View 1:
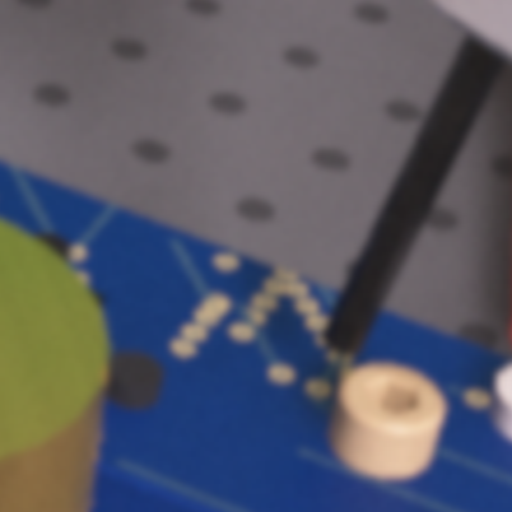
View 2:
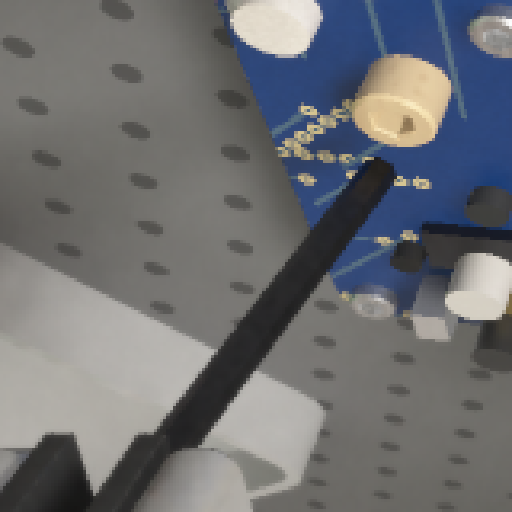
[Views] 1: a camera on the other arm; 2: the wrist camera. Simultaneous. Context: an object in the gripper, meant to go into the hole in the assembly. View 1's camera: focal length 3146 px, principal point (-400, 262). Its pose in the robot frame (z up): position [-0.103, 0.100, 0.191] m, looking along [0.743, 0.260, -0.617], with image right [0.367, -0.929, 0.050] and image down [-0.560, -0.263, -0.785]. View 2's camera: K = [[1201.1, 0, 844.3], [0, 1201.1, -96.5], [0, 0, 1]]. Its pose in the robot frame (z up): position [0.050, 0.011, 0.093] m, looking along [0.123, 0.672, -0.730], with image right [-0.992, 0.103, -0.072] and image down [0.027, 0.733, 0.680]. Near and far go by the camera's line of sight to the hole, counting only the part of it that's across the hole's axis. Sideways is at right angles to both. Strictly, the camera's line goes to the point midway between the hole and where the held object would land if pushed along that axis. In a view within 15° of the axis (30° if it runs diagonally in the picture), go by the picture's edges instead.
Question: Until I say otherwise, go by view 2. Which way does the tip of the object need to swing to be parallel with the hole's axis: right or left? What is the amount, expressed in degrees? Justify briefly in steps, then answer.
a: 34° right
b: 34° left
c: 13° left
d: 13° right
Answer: Tip at (382, 168)
30 mm back along its center line: (185, 427)
If it were straight, that would be at (257, 464)
The difference has a component of 81.5 px left
At about 12.58 px/mm, that's 81.5 / 12.58 = 6.5 mm
Its tail end leans asin(6.5 / 30) = 13° that way, so its tip points right
So: c

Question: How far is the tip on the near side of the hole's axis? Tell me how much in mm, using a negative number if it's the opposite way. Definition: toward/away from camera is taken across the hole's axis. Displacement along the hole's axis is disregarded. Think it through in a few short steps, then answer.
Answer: View 2: tip at (382, 168), hole at (392, 123)
View 1: tip at (339, 345), hole at (392, 395)
Let g be the gap along the axis, d the offset away from view 2's camera, and s the offset to the right in view 2
s ≈ 0.8 mm
In view 2 it looks 4.5 mm out along the axis: 0.85 g + 0.53 d = 4.5
In view 1 it looks -5.3 mm across the axis (right is positive): -0.83 d - 0.56 s = -5.3
Solving: g = 1.6 mm, d = 5.8 mm
So: -5.8

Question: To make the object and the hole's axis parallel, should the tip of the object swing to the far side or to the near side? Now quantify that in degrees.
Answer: 4° to the near side
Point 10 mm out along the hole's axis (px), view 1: (417, 302)
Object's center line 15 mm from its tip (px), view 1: (410, 201)
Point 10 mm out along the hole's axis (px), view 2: (356, 209)
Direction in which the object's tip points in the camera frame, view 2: [0.23, -0.54, 0.81]
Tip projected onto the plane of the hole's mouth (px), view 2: (387, 155)
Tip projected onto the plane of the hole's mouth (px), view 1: (335, 359)

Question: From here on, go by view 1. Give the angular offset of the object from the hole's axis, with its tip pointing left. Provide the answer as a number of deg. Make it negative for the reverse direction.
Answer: +10

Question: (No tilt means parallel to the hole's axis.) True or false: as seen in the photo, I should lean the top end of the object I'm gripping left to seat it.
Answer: True
